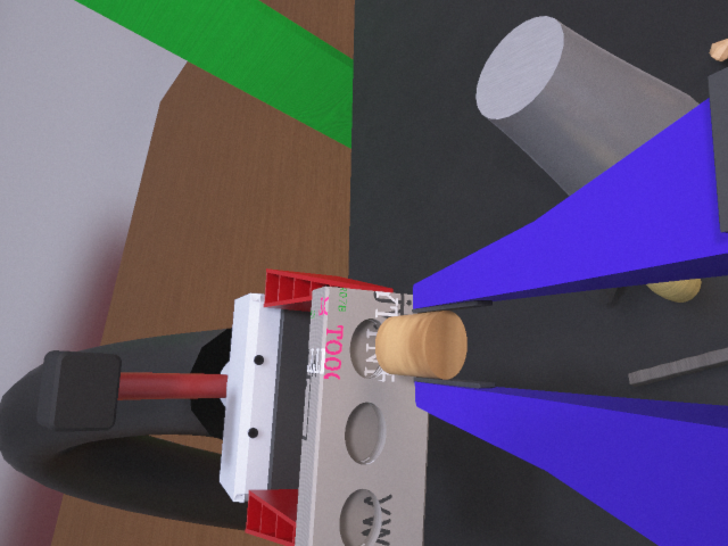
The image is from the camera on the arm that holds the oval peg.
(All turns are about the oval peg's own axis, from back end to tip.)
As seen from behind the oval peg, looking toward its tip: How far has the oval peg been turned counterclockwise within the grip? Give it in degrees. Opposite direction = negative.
-4
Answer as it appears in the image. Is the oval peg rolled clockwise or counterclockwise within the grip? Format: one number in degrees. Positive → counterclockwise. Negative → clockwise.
-4
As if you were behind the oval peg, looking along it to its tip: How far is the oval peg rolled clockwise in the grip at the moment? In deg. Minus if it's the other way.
4
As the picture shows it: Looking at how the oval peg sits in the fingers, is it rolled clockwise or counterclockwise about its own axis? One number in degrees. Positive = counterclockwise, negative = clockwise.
-4
